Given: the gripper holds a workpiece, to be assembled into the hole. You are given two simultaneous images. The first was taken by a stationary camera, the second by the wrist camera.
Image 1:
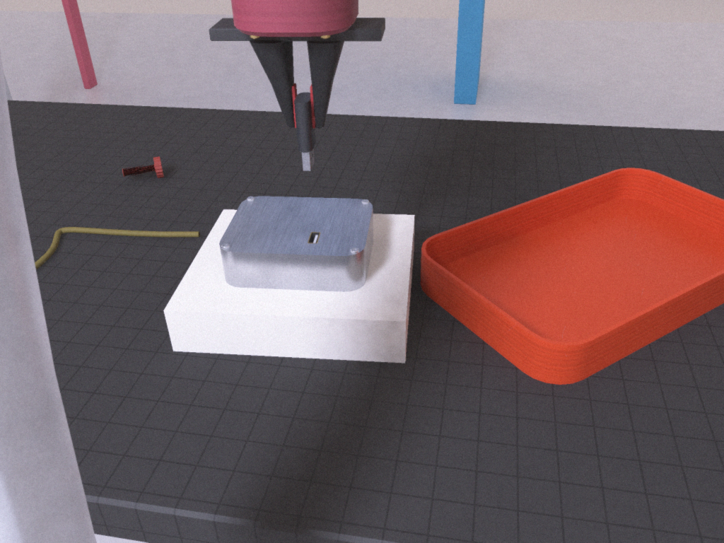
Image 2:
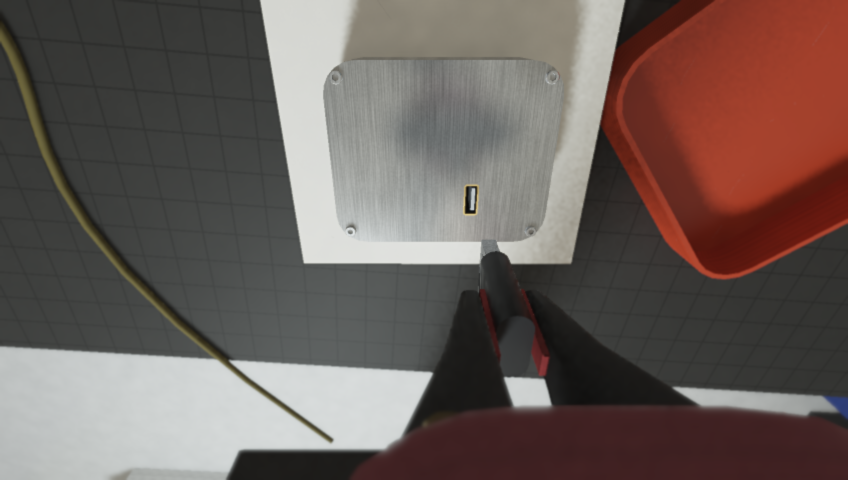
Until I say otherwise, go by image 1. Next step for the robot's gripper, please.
It's lined up and straight, so push it straight in.
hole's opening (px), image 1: (314, 237)
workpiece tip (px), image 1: (308, 166)
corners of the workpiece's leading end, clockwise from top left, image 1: (306, 162), (314, 162), (310, 171), (302, 170)
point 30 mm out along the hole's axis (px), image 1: (310, 193)
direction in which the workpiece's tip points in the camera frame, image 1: [0.03, 0.83, 0.55]
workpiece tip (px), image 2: (487, 256)
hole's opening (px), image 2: (470, 200)
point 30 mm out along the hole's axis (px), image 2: (480, 232)
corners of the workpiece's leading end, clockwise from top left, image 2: (481, 239), (496, 239), (492, 272), (478, 272)
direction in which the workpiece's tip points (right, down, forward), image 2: [0.00, -0.46, 0.89]
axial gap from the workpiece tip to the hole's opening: 46.8 mm
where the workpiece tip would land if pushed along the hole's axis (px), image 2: (470, 200)
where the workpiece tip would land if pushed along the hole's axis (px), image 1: (314, 237)
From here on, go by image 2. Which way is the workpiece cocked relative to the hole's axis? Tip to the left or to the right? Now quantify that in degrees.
0.1 degrees right
